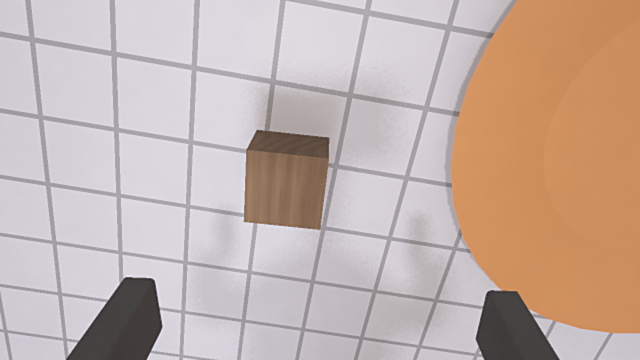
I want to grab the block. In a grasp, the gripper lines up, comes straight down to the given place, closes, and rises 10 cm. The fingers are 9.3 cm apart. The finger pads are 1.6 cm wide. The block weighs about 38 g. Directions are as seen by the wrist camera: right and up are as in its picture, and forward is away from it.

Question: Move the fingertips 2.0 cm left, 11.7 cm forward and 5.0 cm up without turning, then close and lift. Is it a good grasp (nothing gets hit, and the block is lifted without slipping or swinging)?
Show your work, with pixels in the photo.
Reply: Open fingertips: (203, 154) and (366, 160)
Their height above the table: 1.3 cm
Way in: clear.
The fingers overlap it by 2.1 cm from their tips.
Width at the pads: 4.3 cm
Once gripped, the pads press on it head-on.
Weight: about 38 g
Center of mass: (287, 178), 1.1 cm horizontally from the middle of where it's gripped
The pads can hold that.
Answer: Yes.

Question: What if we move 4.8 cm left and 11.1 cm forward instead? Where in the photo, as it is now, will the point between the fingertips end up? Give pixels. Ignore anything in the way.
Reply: (232, 247)
